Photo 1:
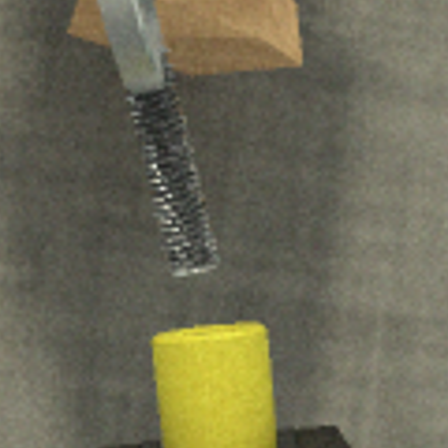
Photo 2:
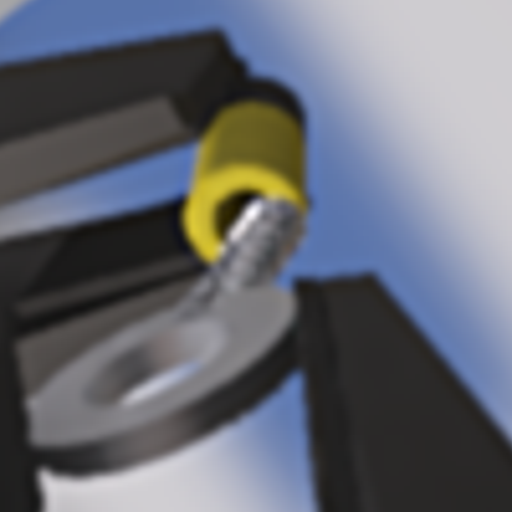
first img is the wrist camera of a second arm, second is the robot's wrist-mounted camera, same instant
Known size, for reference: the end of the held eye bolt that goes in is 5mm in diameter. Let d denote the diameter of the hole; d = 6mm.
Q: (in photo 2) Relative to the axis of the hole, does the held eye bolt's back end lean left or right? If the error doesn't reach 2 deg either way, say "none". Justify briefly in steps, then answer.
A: Tip at (280, 222)
30 mm back along its center line: (153, 396)
If it were straight, that would be at (270, 405)
The difference has a component of 117.6 px left
At about 14.77 px/mm, that's 117.6 / 14.77 = 8.0 mm
Its back end leans asin(8.0 / 30) = 15° that way, so its tip points right
Answer: Left
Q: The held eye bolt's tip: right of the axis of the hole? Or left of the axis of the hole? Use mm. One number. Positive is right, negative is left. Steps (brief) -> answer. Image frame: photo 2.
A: Tip at (280, 222), hole at (246, 220)
Gap along the axis ≈ 5.7 mm
Pushed straight in, it lands at (281, 195)
Its miss has a component of 33.2 px right
Scale that way ≈ 11.47 px/mm
Offset = 33.2 / 11.47 = 2.9 mm
Answer: 2.9
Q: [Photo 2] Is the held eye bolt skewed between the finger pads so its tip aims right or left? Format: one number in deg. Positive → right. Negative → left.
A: 20
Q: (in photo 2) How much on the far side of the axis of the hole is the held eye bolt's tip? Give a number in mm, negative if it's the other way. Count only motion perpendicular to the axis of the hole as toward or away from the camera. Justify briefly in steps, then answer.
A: Photo 2: tip at (280, 222), hole at (246, 220)
Photo 1: tip at (194, 268), hole at (208, 330)
Let g be the gap along the axis, d the offset away from photo 2's camera, and s the offset to the right in photo 2
s ≈ 2.9 mm
In photo 2 it looks -0.2 mm out along the axis: 0.41 g + 0.91 d - 0.02 s = -0.2
In photo 1 it looks 6.0 mm out along the axis: 1.0 g - 0.04 d + 0.07 s = 6.0
Solving: g = 5.7 mm, d = -2.7 mm
Answer: -2.7
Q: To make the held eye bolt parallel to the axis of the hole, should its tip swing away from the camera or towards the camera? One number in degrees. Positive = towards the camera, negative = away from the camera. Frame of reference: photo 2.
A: -1
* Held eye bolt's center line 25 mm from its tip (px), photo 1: (130, 8)
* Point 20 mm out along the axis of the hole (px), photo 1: (185, 112)
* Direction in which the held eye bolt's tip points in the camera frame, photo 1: [0.22, 0.86, 0.46]
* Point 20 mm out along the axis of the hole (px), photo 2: (236, 327)
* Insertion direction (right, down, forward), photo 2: [0.09, -0.48, 0.87]
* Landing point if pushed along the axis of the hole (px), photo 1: (201, 327)
